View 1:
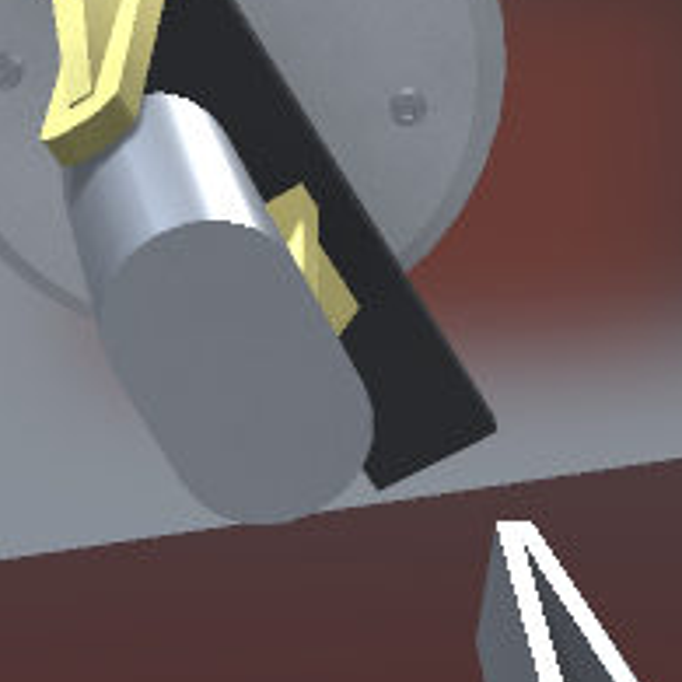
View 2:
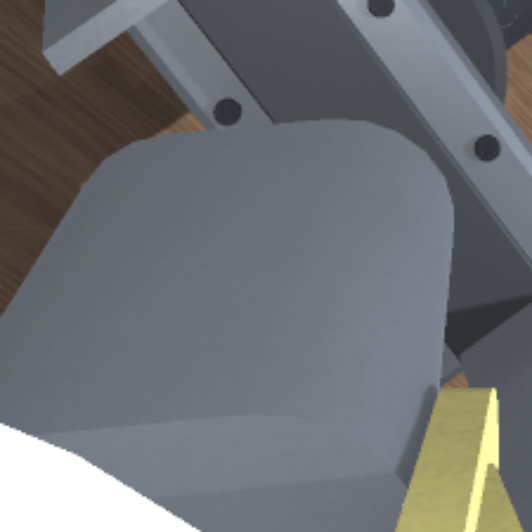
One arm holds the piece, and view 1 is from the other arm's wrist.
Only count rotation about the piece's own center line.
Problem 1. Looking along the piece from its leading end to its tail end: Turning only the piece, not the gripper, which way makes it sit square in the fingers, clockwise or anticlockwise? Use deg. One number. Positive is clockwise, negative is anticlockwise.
-4
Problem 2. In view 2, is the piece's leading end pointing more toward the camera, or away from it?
Away
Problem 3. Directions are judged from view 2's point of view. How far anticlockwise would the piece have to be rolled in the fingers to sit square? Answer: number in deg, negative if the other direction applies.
-4
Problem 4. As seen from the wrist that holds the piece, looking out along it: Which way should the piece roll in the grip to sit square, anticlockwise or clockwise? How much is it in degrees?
Clockwise, 4 degrees
